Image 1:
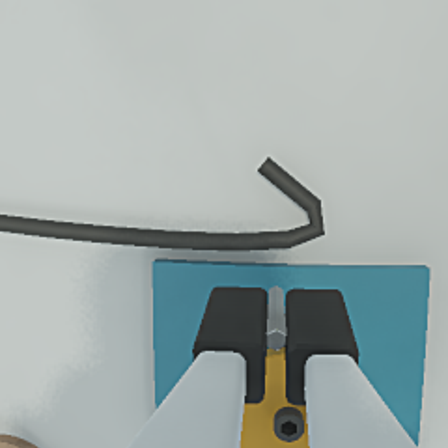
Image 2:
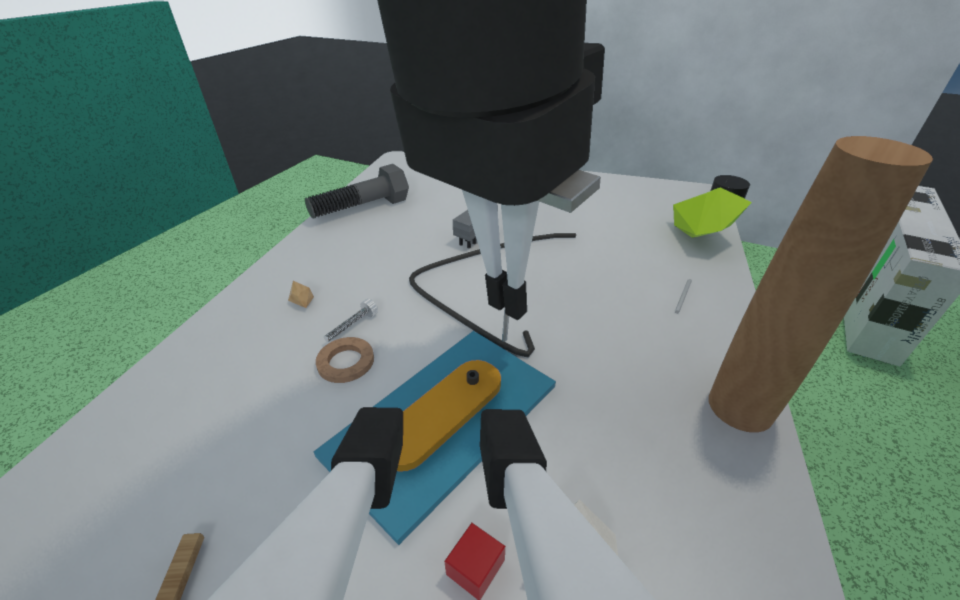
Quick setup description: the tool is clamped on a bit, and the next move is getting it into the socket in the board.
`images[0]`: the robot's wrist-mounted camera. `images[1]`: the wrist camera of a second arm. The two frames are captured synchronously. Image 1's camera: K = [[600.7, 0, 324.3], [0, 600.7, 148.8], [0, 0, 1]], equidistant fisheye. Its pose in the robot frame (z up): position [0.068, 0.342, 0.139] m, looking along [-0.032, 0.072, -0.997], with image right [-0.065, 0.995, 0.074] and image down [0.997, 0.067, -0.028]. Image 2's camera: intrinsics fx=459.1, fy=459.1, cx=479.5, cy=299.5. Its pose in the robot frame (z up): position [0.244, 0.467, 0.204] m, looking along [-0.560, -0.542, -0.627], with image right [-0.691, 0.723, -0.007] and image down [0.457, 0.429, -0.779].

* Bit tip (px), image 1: (276, 293)
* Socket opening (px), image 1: (289, 428)
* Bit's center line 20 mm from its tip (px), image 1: (276, 311)
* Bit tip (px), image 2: (504, 340)
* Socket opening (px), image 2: (472, 374)
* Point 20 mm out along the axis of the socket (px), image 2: (471, 348)
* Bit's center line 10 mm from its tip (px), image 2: (505, 327)
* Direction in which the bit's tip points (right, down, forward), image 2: [-0.03, 0.80, 0.60]
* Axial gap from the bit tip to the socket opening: 1.1 mm
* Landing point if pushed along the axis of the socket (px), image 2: (504, 341)
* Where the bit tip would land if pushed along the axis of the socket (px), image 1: (276, 291)
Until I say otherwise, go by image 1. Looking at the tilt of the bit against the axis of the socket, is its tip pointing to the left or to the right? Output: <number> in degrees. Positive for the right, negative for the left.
-0.4
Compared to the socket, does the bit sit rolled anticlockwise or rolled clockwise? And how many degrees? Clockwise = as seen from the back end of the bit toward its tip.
Unclear from this view: somewhere between 30.0° clockwise and 4.0° anticlockwise. I'd look again from closer, or from another side.
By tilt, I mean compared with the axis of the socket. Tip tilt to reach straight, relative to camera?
3.0° toward the camera.
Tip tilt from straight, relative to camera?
3.0° away from the camera.
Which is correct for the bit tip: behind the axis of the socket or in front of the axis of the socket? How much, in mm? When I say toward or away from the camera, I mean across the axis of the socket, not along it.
31.3 mm in front
